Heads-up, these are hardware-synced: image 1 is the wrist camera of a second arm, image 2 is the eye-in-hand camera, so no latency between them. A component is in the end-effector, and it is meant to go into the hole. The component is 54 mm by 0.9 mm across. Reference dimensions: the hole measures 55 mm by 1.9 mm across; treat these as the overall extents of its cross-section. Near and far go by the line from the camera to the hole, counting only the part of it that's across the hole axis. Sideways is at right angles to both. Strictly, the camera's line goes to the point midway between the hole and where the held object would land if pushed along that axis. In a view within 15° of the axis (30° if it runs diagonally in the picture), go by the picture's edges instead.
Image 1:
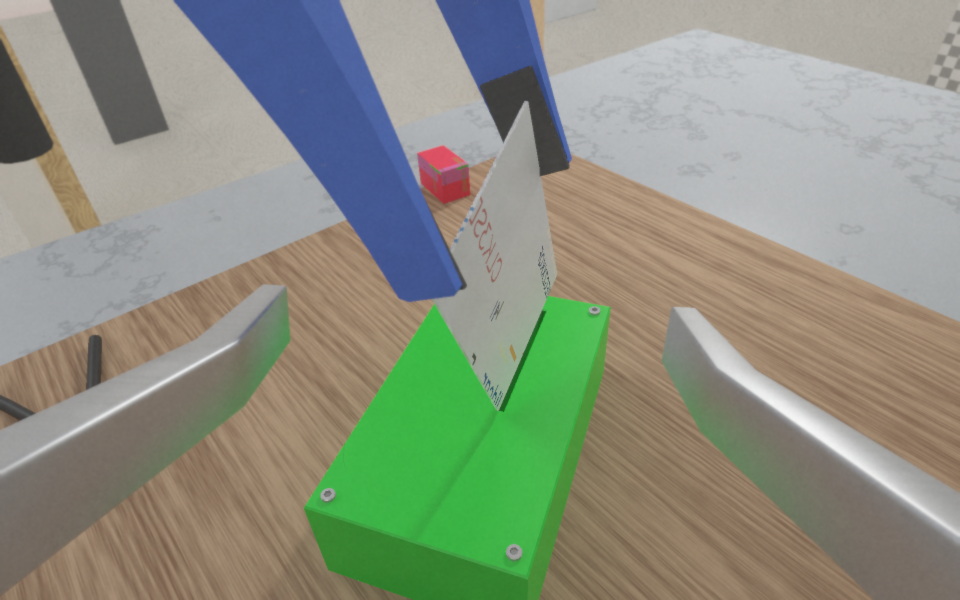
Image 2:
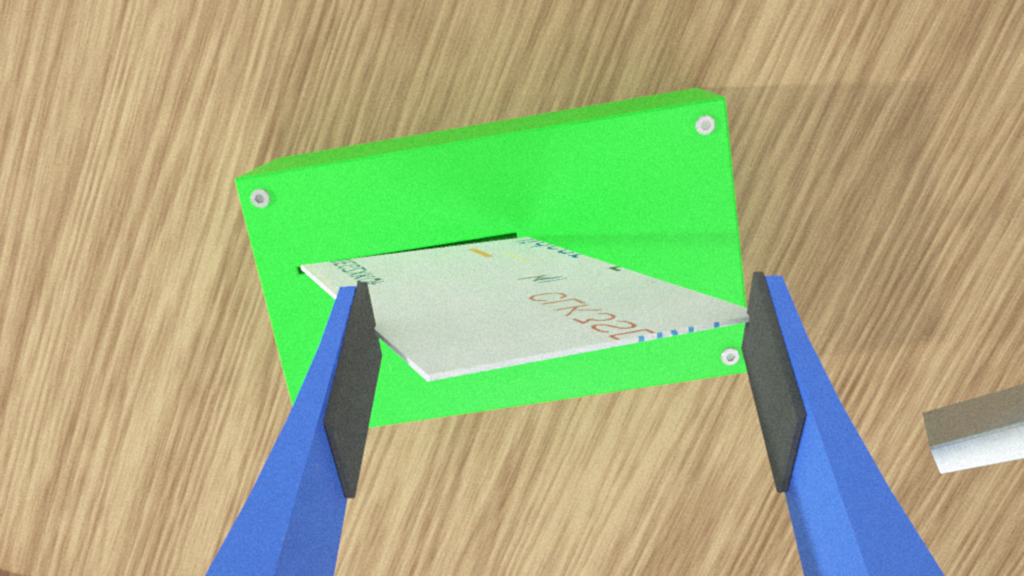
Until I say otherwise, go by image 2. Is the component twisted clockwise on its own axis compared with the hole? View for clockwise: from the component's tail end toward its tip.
yes

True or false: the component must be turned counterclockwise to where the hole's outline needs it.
True
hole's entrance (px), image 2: (406, 254)
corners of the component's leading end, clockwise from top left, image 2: (307, 264), (522, 237), (522, 241), (307, 268)
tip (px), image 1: (528, 339)

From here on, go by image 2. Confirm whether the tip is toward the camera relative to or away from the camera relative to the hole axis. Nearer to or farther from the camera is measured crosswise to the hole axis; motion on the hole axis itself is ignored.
toward
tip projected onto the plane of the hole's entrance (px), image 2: (427, 238)
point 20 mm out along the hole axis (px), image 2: (393, 275)
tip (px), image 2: (420, 252)

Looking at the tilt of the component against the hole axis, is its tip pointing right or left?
left

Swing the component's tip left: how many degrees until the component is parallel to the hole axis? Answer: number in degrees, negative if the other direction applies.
-20
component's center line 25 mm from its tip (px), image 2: (458, 270)
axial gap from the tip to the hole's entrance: 1.41 cm
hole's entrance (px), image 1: (524, 355)

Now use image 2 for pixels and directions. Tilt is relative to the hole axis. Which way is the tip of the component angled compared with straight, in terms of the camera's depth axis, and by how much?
Away from the camera, 17°
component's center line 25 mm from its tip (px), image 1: (518, 308)
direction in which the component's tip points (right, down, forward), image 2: [-0.41, -0.18, 0.89]
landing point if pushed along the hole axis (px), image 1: (527, 368)
